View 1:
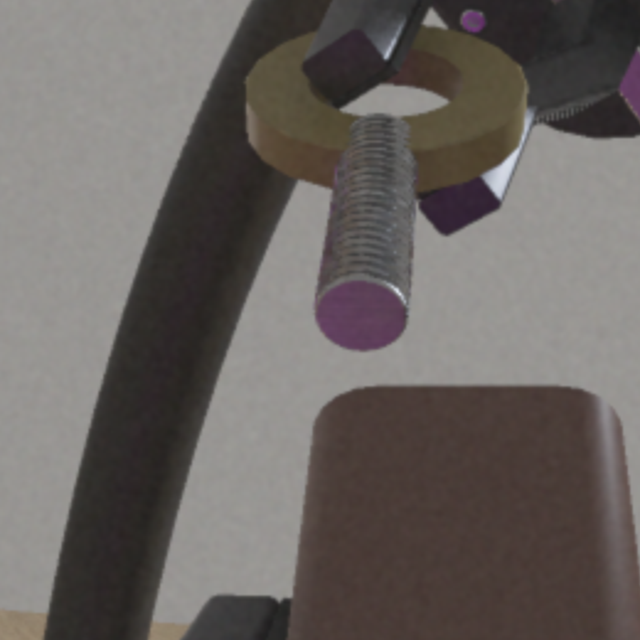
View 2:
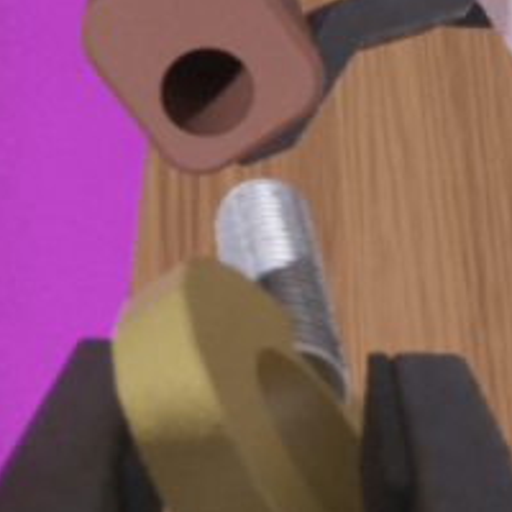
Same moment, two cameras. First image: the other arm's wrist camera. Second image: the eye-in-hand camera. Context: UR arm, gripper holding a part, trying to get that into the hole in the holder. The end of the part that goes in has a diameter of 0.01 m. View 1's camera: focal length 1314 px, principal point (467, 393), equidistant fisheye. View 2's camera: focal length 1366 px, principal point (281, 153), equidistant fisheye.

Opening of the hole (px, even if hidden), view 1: (429, 487)
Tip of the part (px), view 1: (360, 316)
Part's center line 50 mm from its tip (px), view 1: (387, 88)
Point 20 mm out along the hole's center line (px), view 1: (433, 344)
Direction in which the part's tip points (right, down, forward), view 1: [0.00, 0.65, -0.76]
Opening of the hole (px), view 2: (207, 92)
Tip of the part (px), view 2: (262, 220)
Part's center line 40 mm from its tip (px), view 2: (297, 435)
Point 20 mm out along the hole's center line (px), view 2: (214, 155)
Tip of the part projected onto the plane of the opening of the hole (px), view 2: (248, 137)
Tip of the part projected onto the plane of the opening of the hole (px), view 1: (344, 481)
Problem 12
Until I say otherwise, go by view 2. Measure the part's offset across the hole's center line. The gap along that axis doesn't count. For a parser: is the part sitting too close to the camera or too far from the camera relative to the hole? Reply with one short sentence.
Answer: It is too far from the camera.
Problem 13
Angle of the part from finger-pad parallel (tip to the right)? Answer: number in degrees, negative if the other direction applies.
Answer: -5
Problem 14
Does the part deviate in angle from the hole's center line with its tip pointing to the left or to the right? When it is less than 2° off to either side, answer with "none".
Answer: none
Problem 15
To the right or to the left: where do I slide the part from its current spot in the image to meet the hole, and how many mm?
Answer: To the left, 4 mm
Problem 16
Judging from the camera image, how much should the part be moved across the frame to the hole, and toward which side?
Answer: 4 mm toward the left
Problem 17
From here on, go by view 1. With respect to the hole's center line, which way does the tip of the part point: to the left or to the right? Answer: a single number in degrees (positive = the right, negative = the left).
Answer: 0
